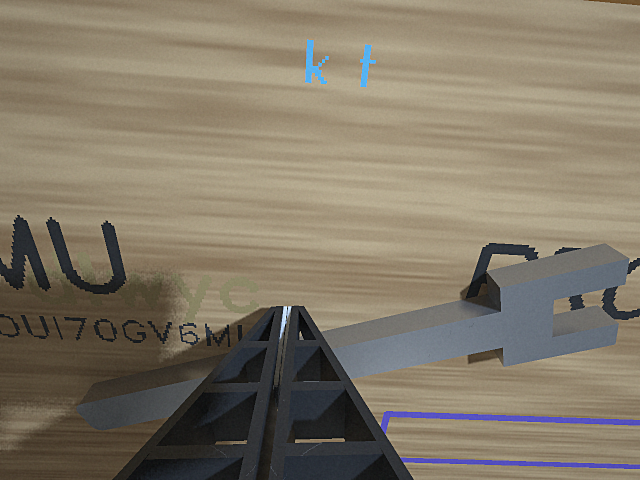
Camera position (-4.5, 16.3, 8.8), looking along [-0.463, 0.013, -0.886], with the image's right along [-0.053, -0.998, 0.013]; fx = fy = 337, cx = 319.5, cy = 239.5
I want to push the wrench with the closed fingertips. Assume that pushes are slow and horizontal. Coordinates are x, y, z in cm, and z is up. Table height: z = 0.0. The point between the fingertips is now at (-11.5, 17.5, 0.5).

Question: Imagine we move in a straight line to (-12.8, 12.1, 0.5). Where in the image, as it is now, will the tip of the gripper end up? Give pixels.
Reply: (456, 339)

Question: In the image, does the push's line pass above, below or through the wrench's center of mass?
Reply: Above it

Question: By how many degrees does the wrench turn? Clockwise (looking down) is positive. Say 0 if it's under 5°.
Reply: 8

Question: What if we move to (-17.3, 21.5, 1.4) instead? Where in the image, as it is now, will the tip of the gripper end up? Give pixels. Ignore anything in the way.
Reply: (196, 460)
